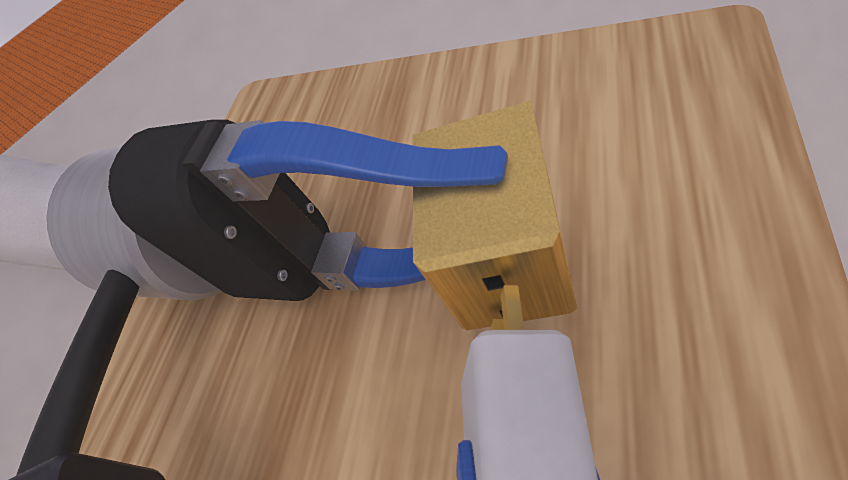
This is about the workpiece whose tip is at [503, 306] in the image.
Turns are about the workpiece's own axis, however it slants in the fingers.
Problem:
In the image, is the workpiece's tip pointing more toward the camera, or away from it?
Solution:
Away
